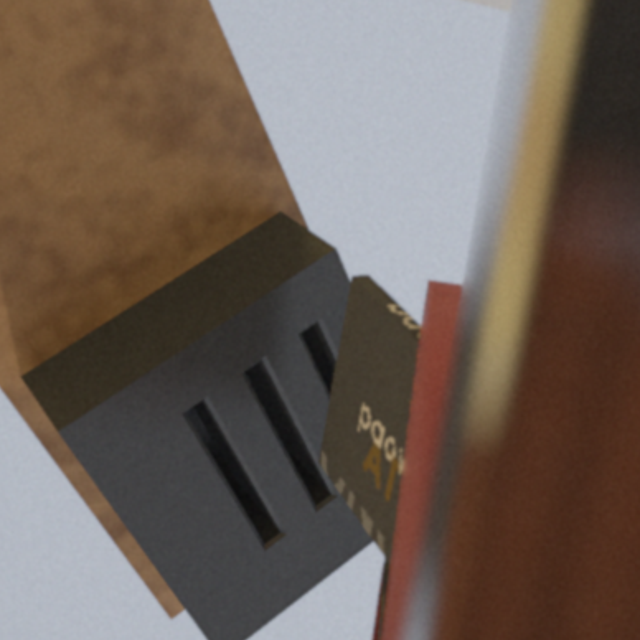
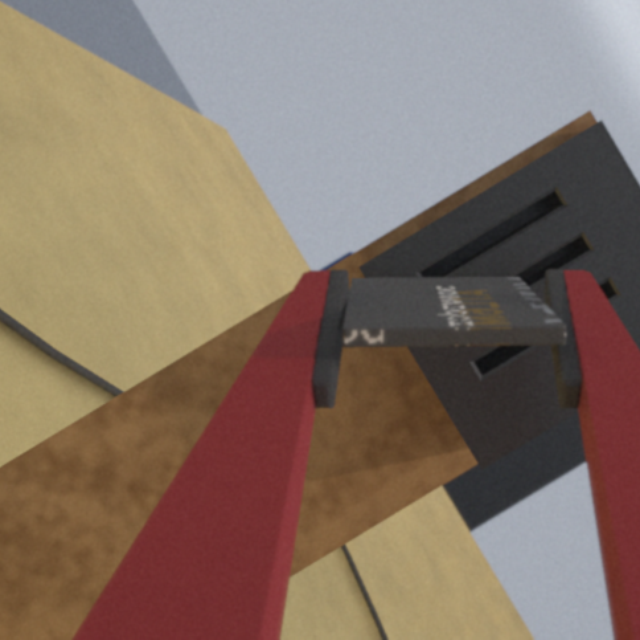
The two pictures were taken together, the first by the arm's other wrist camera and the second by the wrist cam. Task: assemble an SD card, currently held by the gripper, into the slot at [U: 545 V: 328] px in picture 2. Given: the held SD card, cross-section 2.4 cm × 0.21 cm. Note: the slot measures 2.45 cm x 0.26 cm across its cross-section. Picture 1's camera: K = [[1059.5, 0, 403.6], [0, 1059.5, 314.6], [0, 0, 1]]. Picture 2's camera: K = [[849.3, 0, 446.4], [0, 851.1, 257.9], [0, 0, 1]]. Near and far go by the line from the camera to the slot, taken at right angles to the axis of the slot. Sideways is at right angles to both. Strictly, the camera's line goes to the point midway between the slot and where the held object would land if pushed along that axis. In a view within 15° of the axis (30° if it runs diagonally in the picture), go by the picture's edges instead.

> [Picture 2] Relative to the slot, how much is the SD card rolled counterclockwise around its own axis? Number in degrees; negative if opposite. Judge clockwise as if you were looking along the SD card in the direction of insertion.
-31
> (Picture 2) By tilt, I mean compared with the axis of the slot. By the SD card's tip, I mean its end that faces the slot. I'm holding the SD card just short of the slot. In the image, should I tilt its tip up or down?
Down
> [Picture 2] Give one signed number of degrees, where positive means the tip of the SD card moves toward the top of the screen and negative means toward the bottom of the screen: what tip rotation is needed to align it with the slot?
-7
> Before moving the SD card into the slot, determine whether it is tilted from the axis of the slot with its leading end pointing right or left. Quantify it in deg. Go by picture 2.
left, 3°
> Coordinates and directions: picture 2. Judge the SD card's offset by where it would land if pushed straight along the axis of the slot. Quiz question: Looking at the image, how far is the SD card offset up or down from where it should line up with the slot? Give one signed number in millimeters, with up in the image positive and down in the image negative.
+7 mm
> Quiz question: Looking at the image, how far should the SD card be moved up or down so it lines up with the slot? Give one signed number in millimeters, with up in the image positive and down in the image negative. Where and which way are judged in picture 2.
-7 mm
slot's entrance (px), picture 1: (237, 477)
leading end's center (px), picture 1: (342, 371)
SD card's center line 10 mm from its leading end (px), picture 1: (380, 416)
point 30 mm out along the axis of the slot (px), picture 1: (369, 626)
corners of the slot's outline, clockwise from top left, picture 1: (186, 413), (205, 400), (282, 534), (266, 546)
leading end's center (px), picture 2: (435, 284)
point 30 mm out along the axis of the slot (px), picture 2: (580, 357)
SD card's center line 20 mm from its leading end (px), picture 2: (446, 313)
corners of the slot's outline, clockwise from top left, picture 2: (473, 362), (609, 280), (617, 294), (482, 376)
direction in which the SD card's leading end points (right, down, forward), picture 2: [-0.08, -0.15, 0.99]
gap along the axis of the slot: 8 mm
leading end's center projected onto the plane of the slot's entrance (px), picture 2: (435, 281)
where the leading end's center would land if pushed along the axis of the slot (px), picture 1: (307, 342)
